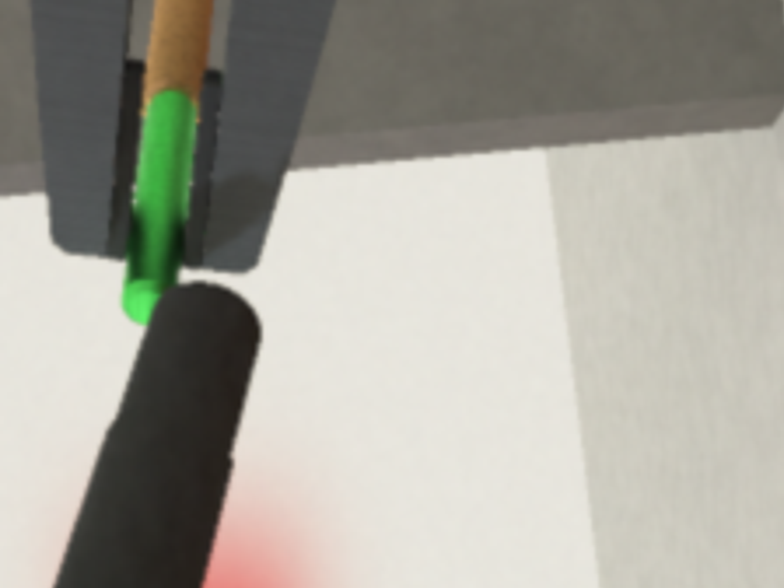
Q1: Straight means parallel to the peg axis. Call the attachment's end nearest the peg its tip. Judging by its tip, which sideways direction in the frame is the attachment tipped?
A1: Right
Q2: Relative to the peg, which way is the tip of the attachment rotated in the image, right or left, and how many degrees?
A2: Right, 7 degrees
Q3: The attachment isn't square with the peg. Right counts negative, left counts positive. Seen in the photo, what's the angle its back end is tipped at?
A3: 7°
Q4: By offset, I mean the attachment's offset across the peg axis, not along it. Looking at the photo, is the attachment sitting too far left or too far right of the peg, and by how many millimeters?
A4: Too far right, 7 mm
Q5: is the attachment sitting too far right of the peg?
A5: yes
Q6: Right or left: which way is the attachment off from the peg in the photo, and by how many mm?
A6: Right, 7 mm
